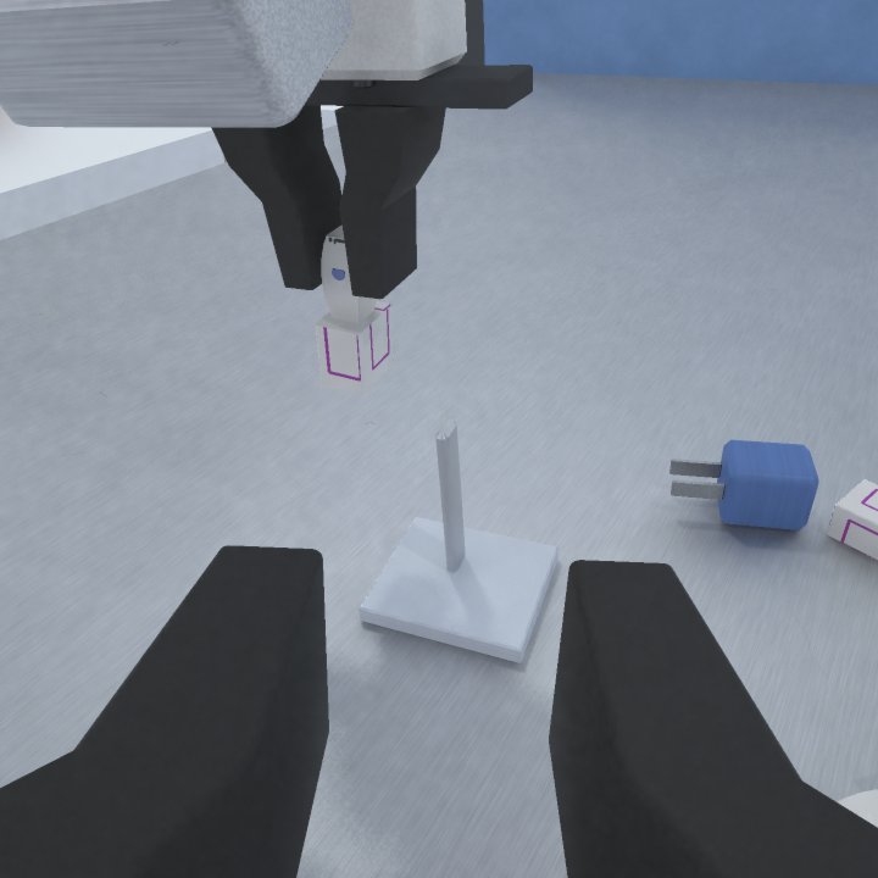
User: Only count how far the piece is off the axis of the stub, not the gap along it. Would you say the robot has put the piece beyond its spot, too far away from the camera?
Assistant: Yes
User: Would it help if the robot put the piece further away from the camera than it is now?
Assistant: No
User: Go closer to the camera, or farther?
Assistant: Closer.
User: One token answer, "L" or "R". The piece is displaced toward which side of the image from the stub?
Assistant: L
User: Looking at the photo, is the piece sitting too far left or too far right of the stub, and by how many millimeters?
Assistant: Too far left, 24.4 mm
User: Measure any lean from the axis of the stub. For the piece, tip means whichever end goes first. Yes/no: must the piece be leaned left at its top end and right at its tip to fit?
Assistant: yes
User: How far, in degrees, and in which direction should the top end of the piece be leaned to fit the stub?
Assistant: 4° to the left
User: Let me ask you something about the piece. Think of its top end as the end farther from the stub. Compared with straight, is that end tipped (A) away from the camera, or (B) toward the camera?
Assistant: B
